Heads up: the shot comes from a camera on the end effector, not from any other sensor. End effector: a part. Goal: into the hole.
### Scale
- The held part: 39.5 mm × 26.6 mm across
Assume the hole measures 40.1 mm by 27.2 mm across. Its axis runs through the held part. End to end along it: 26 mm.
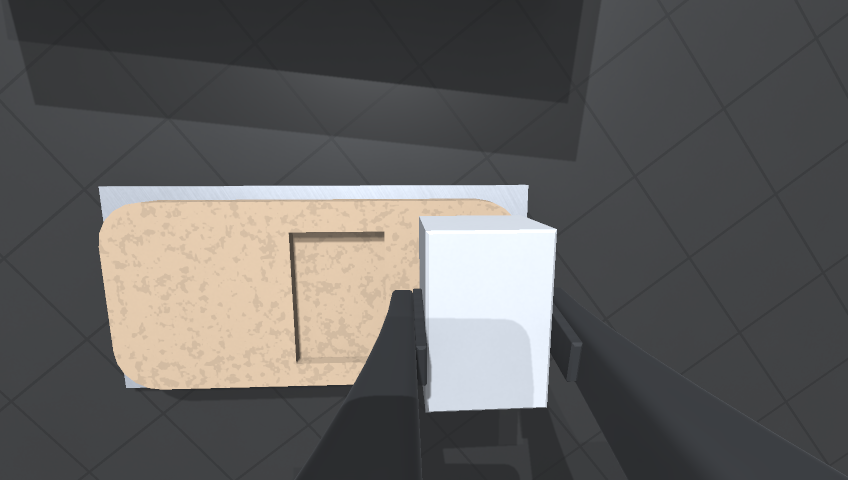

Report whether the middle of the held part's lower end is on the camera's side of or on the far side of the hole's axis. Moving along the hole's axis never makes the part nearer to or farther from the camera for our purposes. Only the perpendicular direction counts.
camera's side
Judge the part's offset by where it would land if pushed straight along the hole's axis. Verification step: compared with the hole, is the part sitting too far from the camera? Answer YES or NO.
NO
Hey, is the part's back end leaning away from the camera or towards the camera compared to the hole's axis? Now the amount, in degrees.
away, 0.3°
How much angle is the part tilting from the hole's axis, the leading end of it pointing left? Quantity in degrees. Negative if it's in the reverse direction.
1.0
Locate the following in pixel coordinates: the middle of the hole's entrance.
(339, 299)
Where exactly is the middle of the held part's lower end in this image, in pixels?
(468, 288)
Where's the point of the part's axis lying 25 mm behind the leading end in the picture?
(489, 323)
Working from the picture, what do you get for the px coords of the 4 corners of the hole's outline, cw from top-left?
(288, 232), (384, 231), (386, 361), (296, 363)
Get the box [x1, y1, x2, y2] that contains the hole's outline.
[288, 231, 386, 363]
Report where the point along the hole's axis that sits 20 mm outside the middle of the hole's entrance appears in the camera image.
(326, 324)
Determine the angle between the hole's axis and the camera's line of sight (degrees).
20.0°
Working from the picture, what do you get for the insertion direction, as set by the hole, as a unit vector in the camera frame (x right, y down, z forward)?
[-0.05, -0.17, 0.98]
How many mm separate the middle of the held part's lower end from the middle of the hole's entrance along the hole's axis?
11.2 mm
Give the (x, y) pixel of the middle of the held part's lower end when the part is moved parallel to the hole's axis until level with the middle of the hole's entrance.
(462, 277)
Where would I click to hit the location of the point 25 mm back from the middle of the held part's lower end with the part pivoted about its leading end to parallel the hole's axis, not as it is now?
(487, 322)
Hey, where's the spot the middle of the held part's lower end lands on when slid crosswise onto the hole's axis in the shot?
(332, 312)
